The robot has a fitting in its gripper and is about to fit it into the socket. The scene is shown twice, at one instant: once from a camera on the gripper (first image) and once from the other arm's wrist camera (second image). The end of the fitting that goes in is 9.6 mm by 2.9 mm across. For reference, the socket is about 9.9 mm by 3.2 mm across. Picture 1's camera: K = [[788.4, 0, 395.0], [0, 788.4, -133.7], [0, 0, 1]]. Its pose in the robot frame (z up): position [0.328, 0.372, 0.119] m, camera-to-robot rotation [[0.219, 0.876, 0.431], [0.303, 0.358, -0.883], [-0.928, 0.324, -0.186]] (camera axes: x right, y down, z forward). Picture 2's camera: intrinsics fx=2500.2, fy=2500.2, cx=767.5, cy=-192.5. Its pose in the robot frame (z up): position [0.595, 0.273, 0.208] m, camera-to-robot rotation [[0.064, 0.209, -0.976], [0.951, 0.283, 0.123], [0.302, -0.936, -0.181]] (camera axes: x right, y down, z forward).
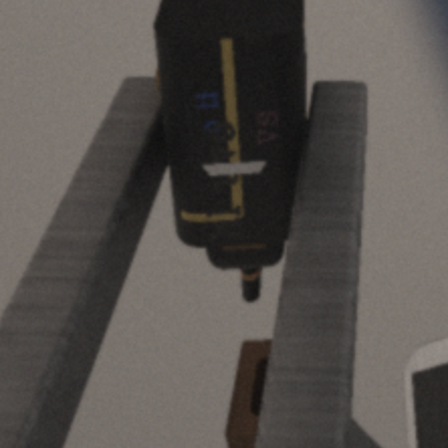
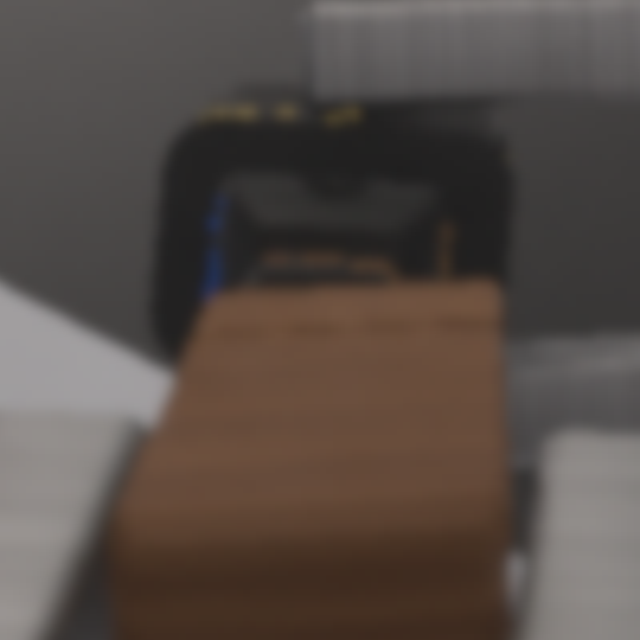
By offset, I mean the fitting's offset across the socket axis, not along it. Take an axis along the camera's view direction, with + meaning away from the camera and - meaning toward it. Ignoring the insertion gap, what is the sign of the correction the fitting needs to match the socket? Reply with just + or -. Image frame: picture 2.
-
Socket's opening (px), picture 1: (262, 385)
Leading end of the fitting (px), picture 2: (319, 295)
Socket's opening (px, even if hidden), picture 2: (356, 374)
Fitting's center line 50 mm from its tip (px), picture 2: (348, 204)
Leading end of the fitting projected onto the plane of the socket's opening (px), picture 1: (267, 365)
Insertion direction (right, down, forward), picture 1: [0.05, 0.92, 0.39]
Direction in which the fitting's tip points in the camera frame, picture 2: [0.13, -0.04, -0.99]
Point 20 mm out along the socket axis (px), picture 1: (248, 303)
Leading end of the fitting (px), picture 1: (252, 278)

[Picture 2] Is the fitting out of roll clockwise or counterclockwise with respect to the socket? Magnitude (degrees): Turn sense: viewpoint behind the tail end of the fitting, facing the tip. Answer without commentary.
Counterclockwise, 6.1°

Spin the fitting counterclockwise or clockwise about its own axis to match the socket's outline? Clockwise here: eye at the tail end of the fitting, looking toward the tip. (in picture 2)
Clockwise
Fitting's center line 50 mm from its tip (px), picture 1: (237, 20)
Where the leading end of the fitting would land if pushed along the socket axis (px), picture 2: (296, 382)

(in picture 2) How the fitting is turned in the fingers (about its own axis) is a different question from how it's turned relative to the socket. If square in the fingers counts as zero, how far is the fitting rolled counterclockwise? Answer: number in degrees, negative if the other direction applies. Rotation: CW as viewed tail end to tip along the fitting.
+6.3
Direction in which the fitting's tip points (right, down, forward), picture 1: [-0.02, 0.93, 0.38]
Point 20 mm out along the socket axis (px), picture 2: (371, 293)
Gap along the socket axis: 21 mm

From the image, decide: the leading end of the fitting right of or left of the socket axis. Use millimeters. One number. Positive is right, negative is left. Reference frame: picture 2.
-3

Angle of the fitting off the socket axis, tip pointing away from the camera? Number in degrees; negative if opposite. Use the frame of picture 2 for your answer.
-4.3

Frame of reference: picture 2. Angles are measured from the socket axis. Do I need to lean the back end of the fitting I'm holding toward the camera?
Yes.
